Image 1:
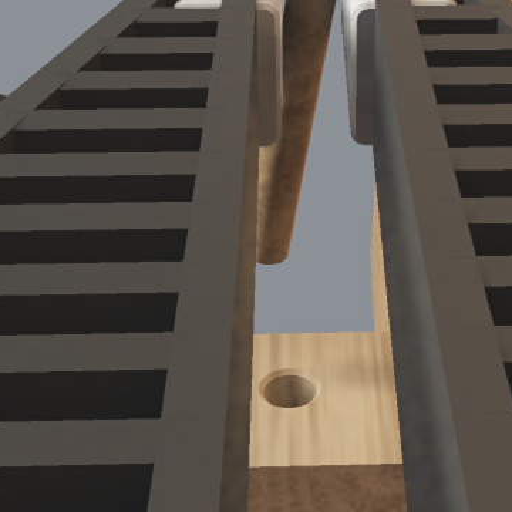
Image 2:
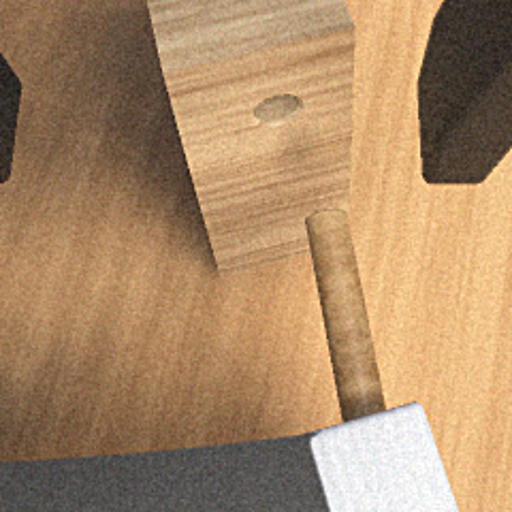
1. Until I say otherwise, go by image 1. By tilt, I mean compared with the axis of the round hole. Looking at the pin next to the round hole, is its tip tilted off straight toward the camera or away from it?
Its tip is tilted off away from the camera.

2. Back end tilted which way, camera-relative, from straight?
Toward the camera.

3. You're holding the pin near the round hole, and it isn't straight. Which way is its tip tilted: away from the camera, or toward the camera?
away

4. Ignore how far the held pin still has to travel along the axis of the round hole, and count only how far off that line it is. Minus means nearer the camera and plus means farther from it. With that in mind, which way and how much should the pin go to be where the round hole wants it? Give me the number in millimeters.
-1.8 mm

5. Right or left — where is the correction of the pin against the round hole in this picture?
Right

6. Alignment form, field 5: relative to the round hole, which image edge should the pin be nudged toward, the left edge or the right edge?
Right edge

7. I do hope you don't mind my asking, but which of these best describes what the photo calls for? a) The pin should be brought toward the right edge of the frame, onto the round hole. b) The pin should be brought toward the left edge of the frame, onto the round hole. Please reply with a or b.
a

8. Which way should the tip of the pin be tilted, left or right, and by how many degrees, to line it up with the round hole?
Right, 9 degrees

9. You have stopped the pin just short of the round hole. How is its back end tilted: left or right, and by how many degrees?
Right, 9°

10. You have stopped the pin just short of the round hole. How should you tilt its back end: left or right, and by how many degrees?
Left, 9°
